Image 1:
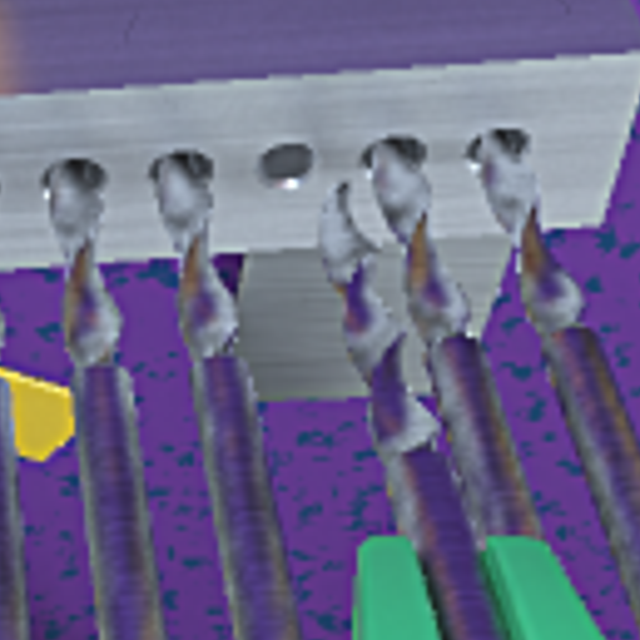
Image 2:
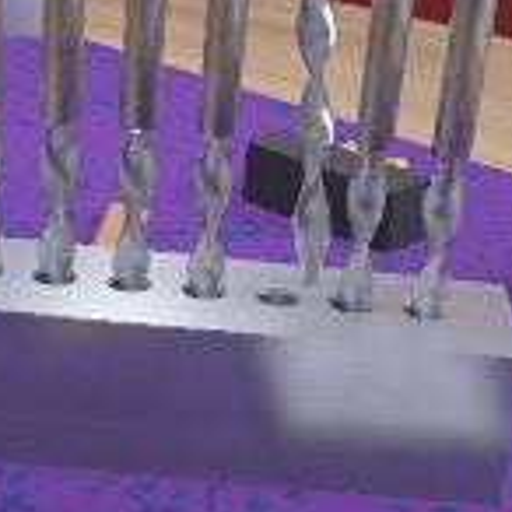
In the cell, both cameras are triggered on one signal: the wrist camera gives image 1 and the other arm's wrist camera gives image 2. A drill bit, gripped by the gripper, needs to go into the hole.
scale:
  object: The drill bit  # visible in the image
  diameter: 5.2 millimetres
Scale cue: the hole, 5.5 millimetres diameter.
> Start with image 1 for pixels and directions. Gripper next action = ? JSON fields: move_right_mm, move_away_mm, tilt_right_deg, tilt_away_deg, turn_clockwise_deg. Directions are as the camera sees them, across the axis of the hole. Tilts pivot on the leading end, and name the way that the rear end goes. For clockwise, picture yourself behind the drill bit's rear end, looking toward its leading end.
{"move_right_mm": -3.5, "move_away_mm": -3.2, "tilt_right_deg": -1, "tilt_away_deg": 21, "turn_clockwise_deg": 0}
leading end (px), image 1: (334, 203)
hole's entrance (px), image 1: (287, 166)
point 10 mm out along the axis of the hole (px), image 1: (307, 248)
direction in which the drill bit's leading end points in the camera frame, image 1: [0.00, -0.38, 0.92]
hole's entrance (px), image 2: (277, 297)
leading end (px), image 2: (310, 285)
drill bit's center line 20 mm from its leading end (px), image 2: (314, 135)
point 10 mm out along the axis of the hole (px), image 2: (285, 229)
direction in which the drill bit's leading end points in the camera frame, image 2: [-0.02, 0.99, 0.12]
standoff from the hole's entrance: 3.1 mm
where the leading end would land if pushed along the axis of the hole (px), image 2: (308, 306)
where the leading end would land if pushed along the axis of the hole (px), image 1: (328, 178)
